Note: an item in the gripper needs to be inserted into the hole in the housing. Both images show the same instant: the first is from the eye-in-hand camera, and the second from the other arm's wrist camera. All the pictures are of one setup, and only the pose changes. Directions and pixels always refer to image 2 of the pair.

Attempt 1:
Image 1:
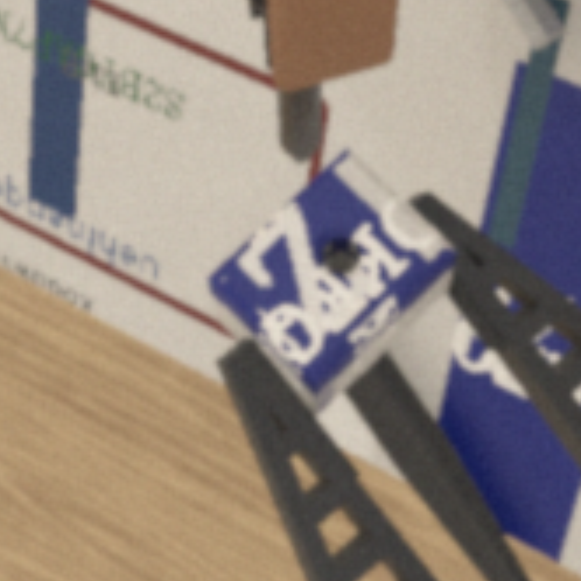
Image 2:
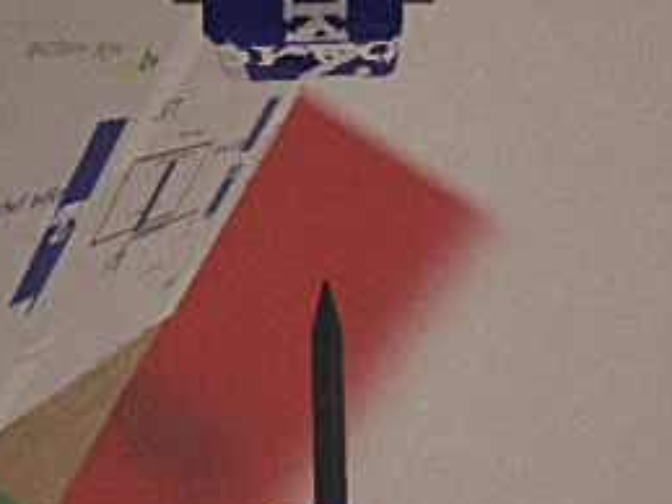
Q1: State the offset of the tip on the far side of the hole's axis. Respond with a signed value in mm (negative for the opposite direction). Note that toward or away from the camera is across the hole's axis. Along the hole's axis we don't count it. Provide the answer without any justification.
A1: 3.1

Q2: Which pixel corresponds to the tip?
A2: (325, 280)

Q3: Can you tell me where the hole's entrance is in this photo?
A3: (295, 62)

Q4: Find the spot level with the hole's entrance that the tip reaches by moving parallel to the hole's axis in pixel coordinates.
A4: (320, 68)

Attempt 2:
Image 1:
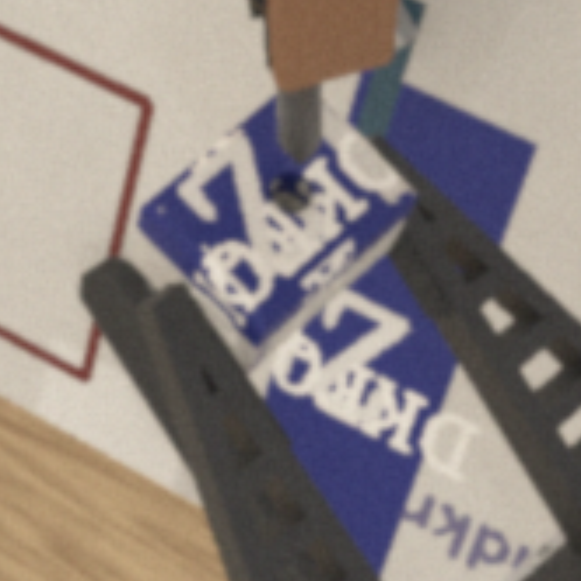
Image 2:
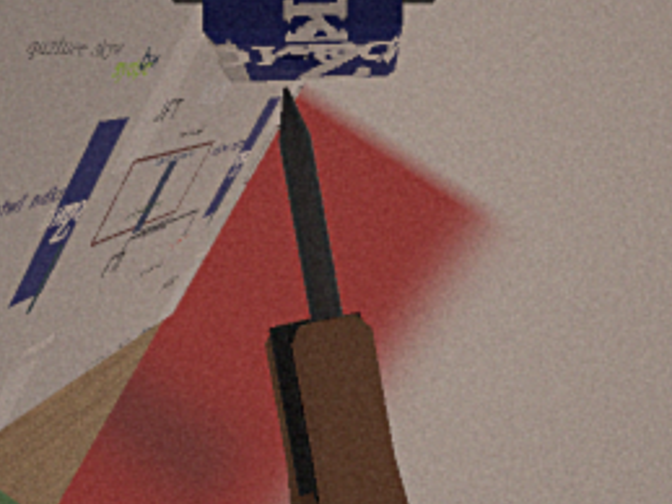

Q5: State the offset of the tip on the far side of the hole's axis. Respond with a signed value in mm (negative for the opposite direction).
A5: 1.1

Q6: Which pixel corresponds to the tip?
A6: (285, 87)

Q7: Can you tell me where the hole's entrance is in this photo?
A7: (295, 62)

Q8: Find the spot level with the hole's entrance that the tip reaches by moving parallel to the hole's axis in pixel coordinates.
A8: (285, 64)

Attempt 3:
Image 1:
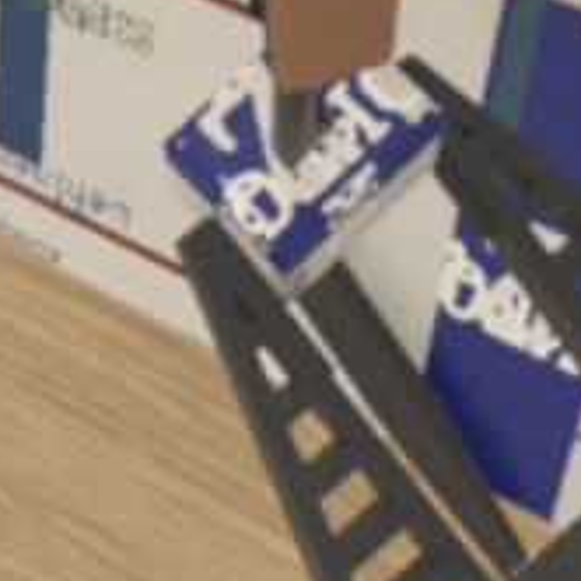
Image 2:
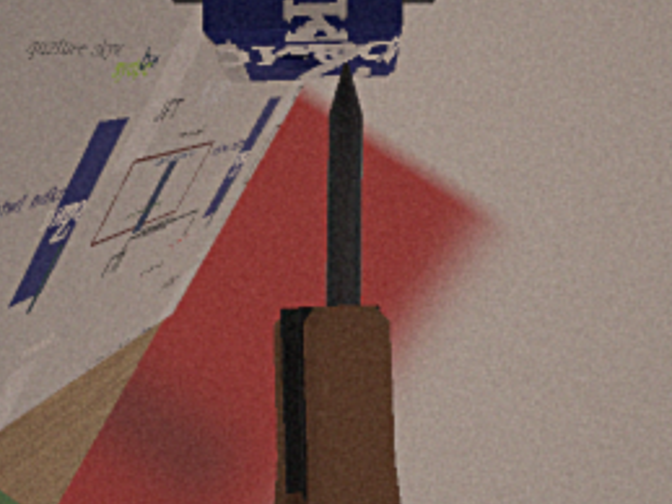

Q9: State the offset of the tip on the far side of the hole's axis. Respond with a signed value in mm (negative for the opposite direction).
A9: -3.2

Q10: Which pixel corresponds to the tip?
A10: (346, 63)

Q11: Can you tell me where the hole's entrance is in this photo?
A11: (295, 62)

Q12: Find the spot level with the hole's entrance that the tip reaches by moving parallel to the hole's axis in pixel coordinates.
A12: (346, 52)
